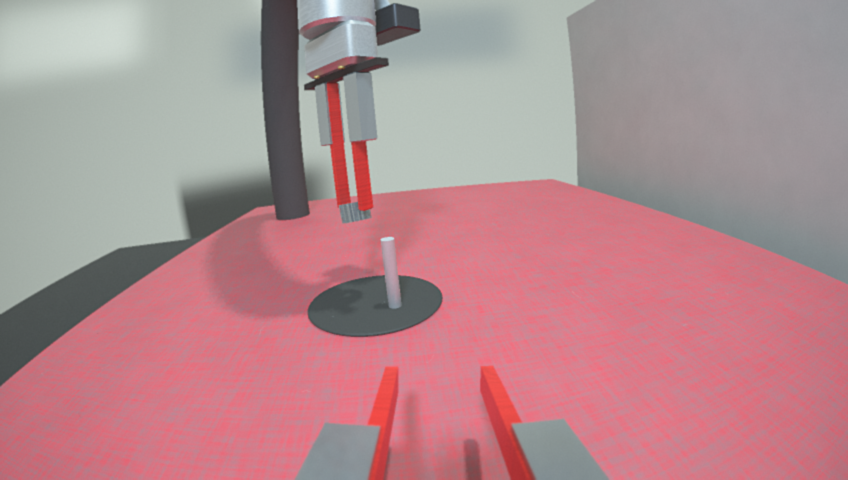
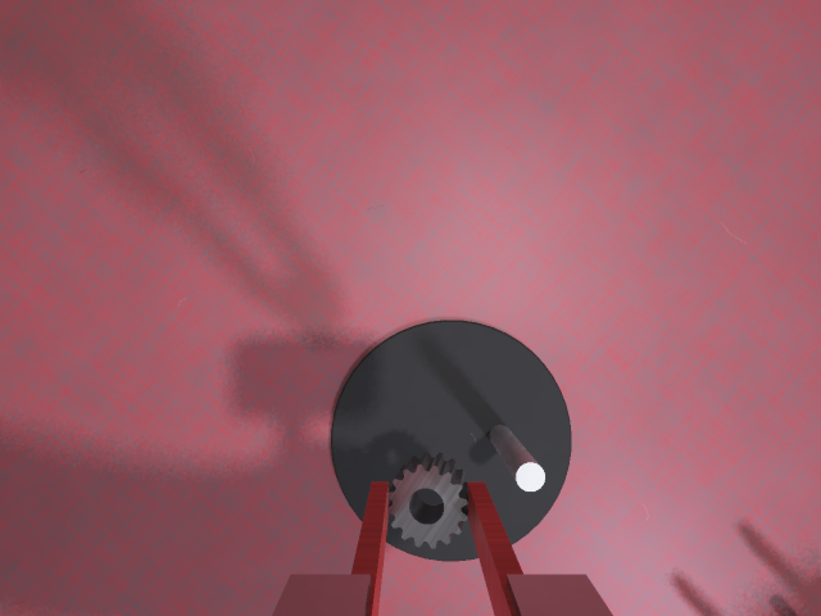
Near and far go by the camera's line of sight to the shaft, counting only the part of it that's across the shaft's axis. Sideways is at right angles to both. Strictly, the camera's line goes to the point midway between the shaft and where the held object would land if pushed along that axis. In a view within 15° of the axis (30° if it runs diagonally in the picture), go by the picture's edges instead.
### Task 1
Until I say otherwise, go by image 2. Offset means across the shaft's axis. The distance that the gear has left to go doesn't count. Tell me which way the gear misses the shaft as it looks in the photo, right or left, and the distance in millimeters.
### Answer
Left, 31.9 millimeters
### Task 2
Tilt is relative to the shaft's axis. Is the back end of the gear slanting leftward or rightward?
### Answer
It slants leftward.
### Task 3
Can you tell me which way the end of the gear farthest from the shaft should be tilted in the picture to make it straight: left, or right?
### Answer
Right
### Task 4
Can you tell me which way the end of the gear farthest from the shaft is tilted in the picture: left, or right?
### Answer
Left
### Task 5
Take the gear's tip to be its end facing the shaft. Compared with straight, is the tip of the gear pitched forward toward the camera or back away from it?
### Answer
The tip is pitched back away from the camera.
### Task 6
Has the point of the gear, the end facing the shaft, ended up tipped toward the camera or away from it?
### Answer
Away from it
